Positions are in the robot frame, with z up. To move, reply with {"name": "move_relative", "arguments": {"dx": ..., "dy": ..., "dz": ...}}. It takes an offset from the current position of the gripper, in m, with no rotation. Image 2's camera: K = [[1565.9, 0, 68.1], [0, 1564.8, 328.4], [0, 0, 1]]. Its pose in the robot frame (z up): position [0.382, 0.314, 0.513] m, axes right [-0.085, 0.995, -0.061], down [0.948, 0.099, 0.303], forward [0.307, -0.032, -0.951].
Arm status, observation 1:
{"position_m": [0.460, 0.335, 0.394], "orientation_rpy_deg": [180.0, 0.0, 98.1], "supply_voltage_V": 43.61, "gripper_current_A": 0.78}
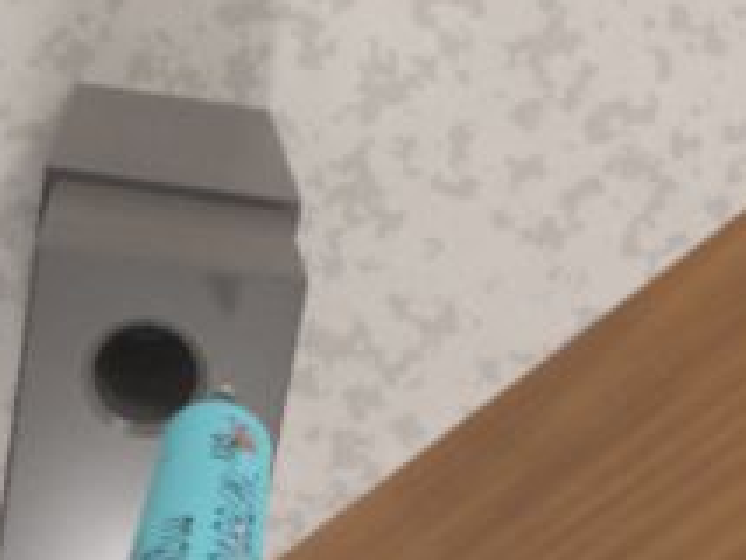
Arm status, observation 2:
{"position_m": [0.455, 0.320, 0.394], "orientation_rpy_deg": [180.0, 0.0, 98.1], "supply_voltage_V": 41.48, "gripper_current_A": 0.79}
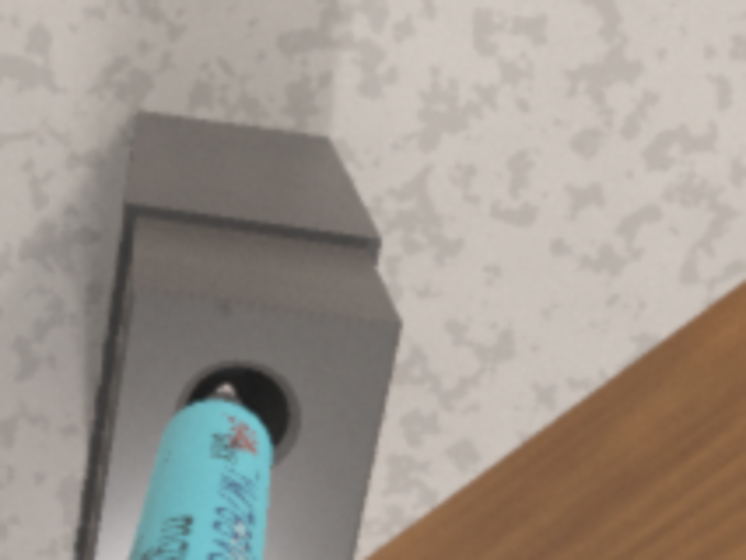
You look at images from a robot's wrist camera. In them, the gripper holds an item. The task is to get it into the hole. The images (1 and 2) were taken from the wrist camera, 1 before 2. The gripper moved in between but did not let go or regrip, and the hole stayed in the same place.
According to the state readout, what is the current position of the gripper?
[0.455, 0.320, 0.394]
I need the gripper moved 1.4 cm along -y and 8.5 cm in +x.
{"name": "move_relative", "arguments": {"dx": 0.085, "dy": -0.014, "dz": 0.000}}
